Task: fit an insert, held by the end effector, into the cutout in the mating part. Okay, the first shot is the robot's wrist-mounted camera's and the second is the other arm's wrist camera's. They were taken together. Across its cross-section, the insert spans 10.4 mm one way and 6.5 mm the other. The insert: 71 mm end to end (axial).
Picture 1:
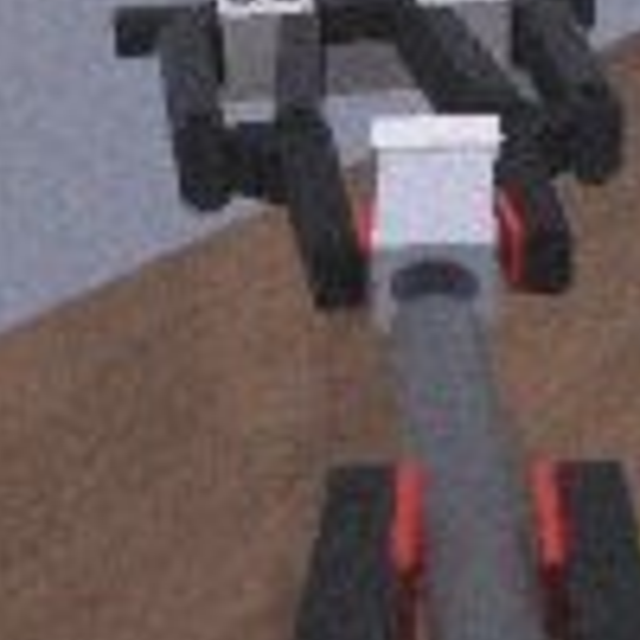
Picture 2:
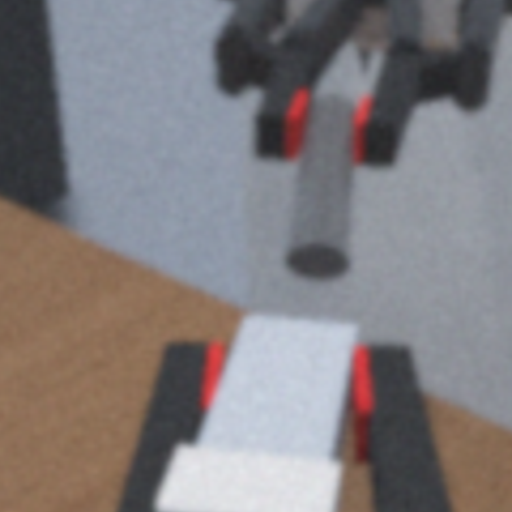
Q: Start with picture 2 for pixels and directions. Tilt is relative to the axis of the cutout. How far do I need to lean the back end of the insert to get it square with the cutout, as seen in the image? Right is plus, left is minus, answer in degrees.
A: 4.8°
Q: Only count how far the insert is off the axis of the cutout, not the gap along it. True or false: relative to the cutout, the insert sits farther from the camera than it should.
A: False
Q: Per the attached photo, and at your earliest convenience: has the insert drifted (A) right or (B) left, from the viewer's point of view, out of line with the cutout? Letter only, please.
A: B
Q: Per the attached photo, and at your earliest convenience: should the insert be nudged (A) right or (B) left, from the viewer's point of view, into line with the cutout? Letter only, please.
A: A
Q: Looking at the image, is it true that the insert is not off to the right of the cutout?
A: Yes
